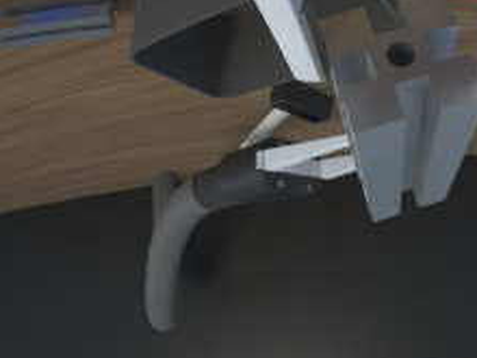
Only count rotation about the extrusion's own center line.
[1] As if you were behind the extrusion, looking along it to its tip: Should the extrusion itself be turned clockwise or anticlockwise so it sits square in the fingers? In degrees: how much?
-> 25° clockwise

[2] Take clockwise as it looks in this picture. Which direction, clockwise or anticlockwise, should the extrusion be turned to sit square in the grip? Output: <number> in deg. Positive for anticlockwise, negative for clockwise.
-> -25

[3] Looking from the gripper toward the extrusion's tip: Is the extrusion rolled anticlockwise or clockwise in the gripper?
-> Anticlockwise

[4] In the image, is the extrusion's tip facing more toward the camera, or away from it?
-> Away
